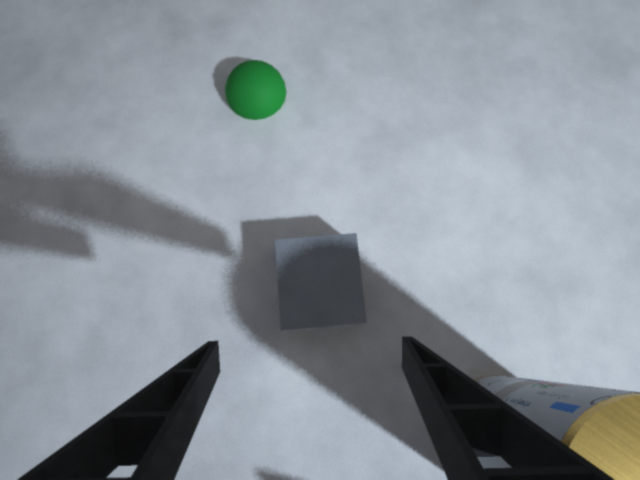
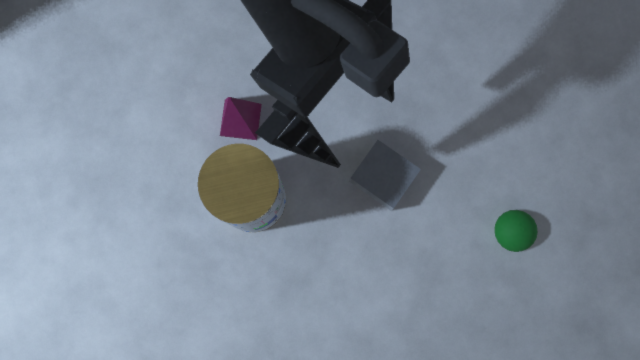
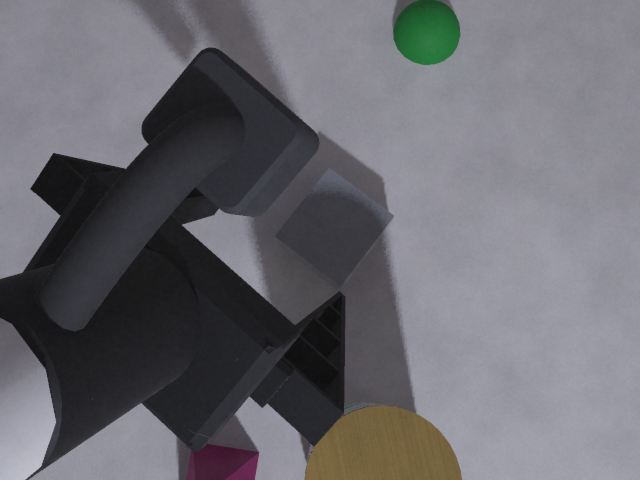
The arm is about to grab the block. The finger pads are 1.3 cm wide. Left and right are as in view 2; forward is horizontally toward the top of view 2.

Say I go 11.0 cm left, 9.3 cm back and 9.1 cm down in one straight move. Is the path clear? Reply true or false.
false
